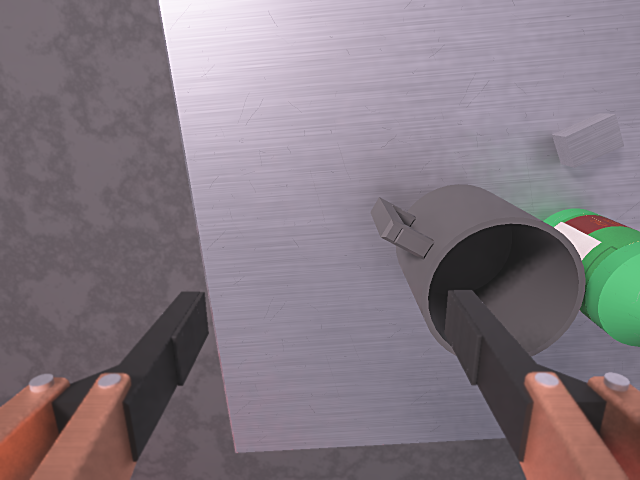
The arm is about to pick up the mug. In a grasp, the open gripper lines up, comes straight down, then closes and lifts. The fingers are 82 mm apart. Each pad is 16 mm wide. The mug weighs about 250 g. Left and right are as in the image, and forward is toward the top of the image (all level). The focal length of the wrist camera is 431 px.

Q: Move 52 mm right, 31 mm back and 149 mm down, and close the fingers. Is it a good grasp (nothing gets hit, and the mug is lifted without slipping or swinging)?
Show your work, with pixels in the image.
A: Open fingertips: (341, 252) and (460, 251)
Their height above the table: 23 mm
Way in: clear.
The fingers overlap it by 68 mm from their tips.
Width at the pads: 4 mm
Once gripped, the pads press on it head-on.
Weight: about 250 g
Center of mass: (464, 256), 37 mm horizontally from the middle of where it's gripped
The pads can hold that.
Answer: Yes
